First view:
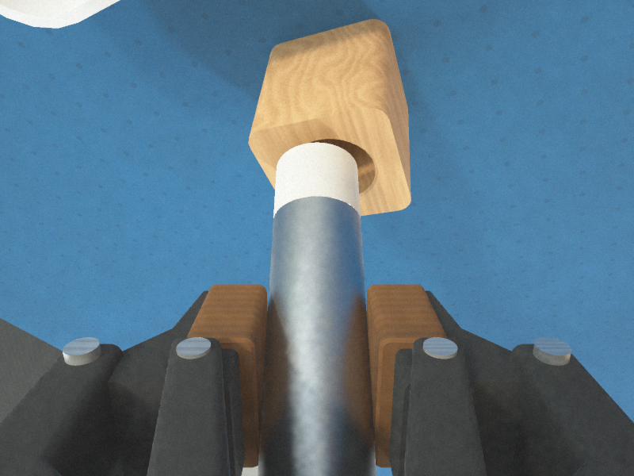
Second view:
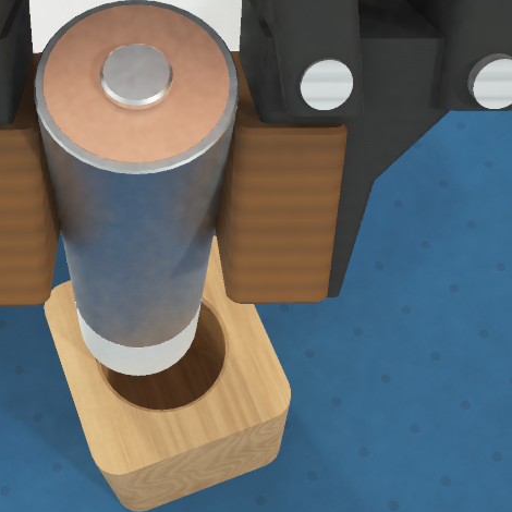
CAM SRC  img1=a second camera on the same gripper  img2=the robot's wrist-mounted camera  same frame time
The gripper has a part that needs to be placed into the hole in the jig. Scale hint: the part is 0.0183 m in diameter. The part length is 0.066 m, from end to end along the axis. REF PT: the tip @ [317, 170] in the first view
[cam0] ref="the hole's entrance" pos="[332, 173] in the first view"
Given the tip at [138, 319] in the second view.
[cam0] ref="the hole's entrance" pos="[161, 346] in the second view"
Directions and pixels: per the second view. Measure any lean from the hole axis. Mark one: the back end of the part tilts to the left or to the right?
right
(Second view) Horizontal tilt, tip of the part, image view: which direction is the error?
Left
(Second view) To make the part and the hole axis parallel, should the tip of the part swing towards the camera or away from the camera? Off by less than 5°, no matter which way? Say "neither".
neither
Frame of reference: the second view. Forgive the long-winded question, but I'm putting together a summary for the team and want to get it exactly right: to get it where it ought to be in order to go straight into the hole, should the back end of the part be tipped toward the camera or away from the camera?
Away
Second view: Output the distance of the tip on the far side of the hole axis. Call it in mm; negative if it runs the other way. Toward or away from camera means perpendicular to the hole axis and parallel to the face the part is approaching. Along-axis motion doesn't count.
4
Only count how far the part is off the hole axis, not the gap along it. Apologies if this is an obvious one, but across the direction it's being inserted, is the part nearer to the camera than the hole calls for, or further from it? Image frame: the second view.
further
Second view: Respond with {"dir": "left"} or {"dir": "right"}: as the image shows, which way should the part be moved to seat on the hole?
{"dir": "right"}
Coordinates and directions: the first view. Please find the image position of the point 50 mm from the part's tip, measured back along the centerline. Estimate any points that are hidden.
[317, 393]
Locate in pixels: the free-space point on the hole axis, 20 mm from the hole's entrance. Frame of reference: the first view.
[325, 241]
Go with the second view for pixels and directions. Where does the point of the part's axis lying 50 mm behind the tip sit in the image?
[137, 163]
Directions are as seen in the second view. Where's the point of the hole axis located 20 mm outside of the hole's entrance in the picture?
[151, 297]
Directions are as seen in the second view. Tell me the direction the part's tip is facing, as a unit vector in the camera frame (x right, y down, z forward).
[-0.01, 0.37, 0.93]
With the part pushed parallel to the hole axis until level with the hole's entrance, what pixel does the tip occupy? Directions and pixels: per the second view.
[140, 326]
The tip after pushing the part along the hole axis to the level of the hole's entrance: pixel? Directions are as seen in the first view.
[318, 161]
